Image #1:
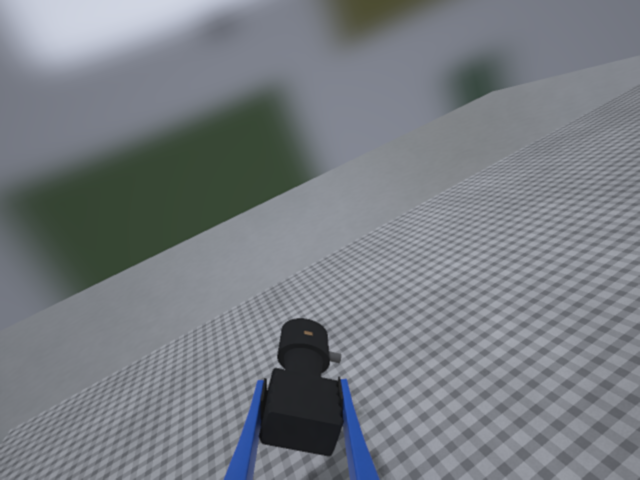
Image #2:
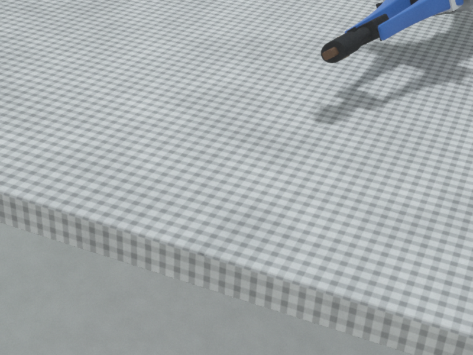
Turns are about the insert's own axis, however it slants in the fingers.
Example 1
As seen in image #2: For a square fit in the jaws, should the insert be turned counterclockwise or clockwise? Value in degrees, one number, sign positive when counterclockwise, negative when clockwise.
-14
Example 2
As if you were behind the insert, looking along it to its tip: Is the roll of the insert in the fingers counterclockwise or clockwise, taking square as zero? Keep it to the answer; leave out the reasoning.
Clockwise
